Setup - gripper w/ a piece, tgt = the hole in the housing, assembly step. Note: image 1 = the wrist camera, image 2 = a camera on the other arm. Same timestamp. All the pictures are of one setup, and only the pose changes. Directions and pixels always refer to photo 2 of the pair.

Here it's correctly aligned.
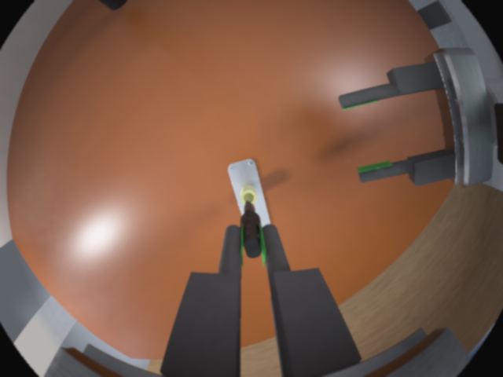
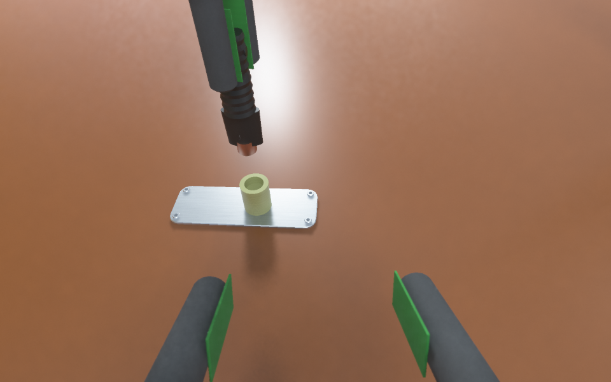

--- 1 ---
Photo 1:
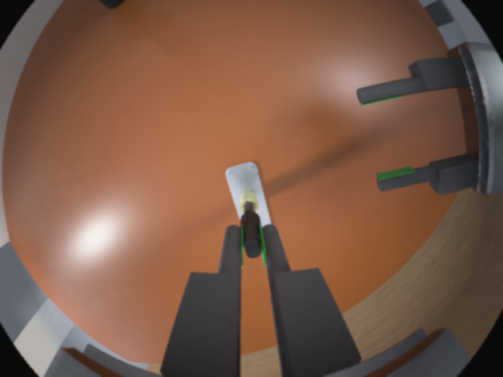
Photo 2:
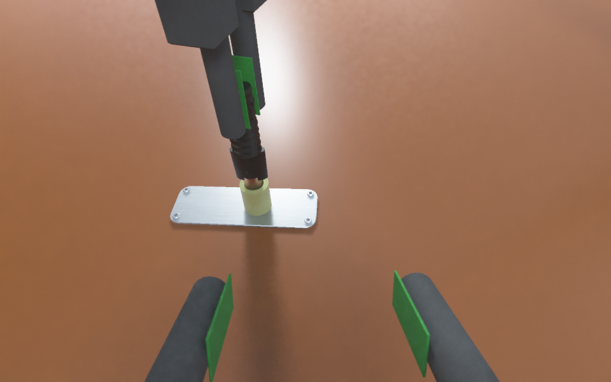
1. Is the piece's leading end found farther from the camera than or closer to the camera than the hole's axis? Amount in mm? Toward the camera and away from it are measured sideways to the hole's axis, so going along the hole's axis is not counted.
farther, 0.2 mm

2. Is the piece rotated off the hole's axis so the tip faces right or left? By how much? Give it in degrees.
0°
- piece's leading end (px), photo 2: [253, 183]
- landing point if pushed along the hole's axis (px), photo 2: [253, 183]
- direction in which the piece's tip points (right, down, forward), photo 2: [0.04, 0.69, 0.72]
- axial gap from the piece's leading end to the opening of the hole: 0.2 mm

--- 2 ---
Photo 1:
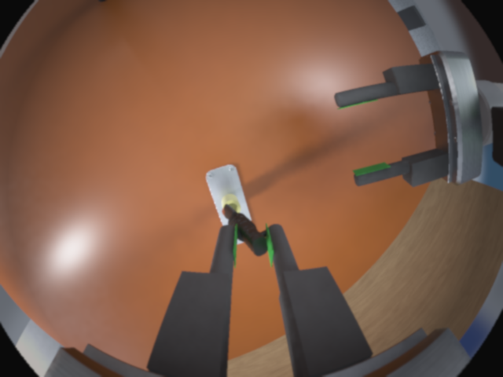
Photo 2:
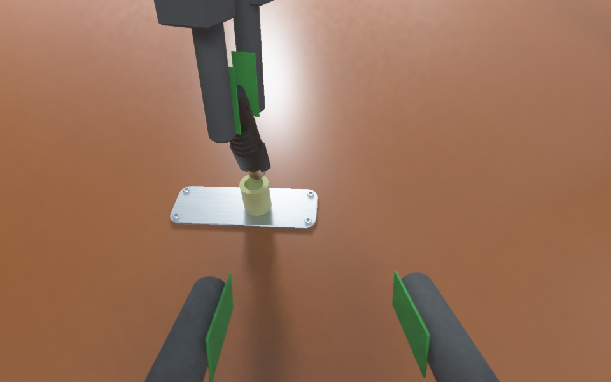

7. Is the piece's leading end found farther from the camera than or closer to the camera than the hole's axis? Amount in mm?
farther, 4.5 mm

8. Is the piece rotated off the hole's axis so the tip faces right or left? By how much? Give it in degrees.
right, 6°
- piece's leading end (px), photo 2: [257, 172]
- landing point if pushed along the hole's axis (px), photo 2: [258, 178]
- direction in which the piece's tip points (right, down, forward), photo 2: [0.09, 0.51, 0.85]
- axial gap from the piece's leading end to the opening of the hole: 5.3 mm

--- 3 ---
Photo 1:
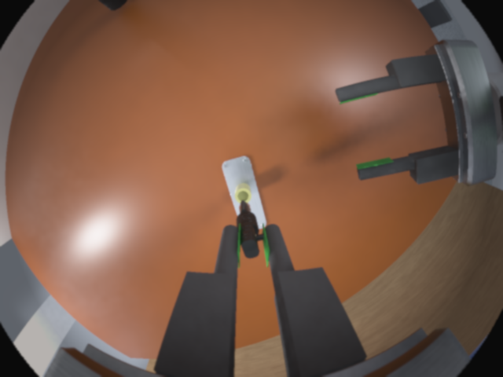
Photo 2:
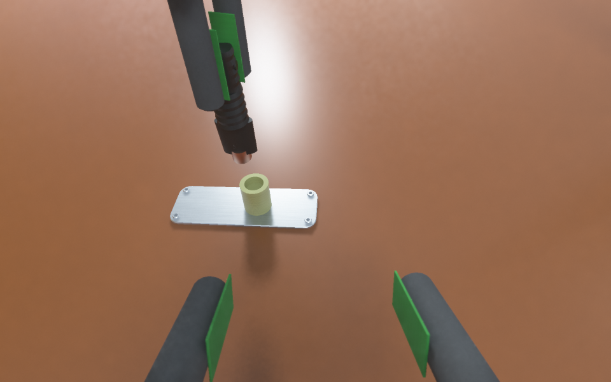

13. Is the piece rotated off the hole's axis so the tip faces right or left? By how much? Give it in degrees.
right, 2°
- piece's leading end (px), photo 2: [242, 157]
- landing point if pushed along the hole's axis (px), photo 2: [248, 183]
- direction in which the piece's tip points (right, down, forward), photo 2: [0.06, 0.66, 0.75]
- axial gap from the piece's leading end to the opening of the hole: 23.7 mm
